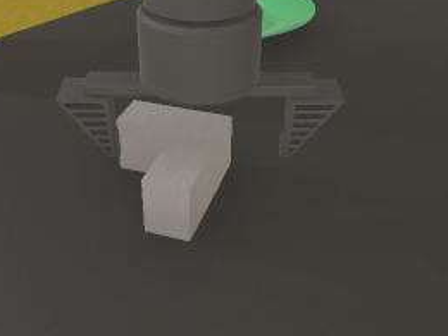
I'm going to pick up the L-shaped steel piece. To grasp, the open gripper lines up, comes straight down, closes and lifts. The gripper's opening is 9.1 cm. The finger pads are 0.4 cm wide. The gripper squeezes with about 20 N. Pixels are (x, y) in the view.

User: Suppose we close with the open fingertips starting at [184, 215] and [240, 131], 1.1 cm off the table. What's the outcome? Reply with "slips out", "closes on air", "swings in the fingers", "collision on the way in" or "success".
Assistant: collision on the way in
